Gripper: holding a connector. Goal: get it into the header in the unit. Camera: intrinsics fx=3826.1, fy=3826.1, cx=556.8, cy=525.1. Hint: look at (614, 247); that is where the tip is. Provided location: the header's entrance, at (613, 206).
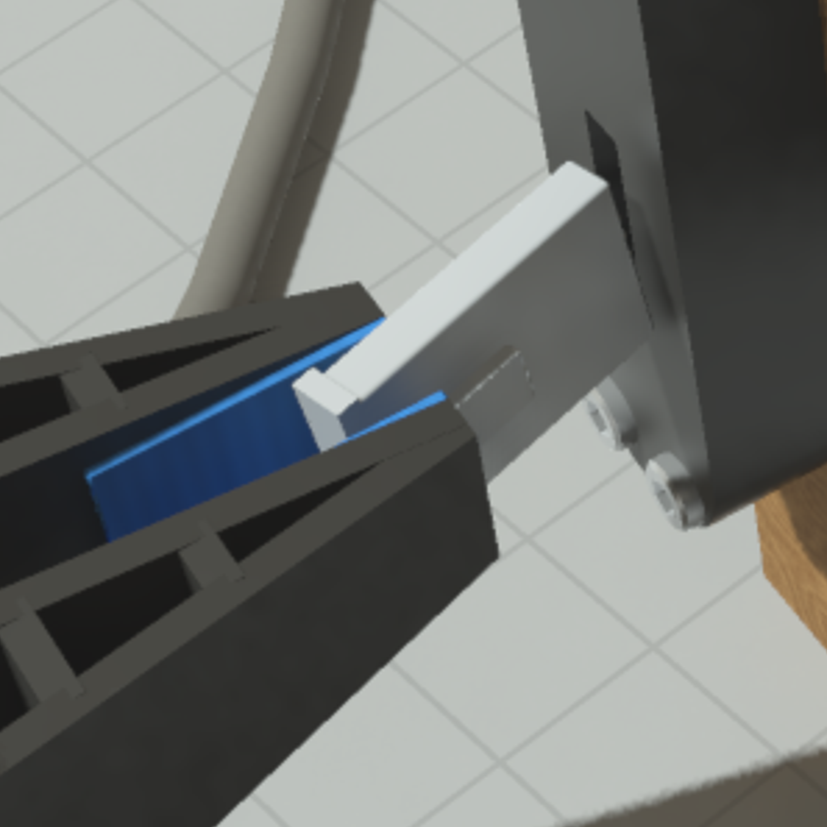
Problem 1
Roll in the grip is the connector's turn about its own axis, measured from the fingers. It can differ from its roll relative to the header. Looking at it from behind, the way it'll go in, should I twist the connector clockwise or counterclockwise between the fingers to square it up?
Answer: clockwise

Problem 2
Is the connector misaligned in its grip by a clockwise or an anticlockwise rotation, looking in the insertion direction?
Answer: Anticlockwise

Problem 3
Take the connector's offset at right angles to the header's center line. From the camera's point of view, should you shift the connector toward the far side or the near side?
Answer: The far side

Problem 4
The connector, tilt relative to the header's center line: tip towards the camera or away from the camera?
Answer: Away

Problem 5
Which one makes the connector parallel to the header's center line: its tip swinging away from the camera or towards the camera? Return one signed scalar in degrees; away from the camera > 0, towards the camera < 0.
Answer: -6

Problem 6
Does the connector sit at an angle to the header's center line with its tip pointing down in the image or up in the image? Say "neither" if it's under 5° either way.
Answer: Up

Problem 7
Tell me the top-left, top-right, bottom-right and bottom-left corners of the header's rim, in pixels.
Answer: (583, 106), (616, 143), (642, 302), (611, 266)

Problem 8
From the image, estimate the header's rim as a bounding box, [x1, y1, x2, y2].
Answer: [583, 106, 642, 302]

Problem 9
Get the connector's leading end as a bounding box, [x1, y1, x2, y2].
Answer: [568, 156, 658, 334]

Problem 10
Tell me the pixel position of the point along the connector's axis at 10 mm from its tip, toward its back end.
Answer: (520, 329)

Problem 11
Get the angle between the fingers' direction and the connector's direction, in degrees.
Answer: 15

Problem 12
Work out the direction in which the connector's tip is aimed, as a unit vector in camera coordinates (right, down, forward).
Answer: [0.70, -0.64, 0.32]

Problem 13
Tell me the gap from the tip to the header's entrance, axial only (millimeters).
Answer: 1.8

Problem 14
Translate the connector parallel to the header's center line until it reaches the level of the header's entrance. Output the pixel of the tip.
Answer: (634, 236)

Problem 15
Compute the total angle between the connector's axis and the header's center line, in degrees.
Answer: 15
